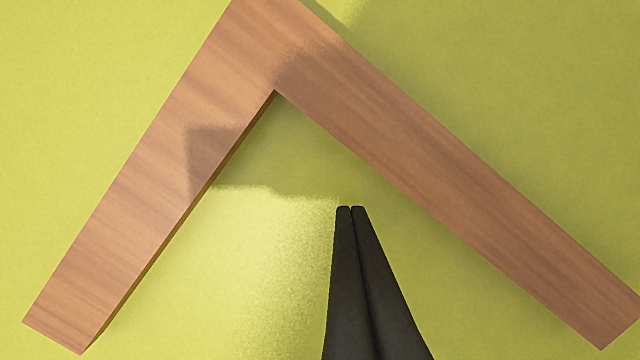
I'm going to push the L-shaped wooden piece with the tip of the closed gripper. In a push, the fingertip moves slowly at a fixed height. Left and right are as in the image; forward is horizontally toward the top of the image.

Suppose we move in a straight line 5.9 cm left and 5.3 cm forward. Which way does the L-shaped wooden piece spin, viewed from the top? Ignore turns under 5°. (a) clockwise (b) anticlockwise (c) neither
c

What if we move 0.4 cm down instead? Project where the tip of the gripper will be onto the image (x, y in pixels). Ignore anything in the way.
(348, 208)

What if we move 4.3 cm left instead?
(217, 212)

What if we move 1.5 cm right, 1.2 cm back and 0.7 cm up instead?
(400, 258)
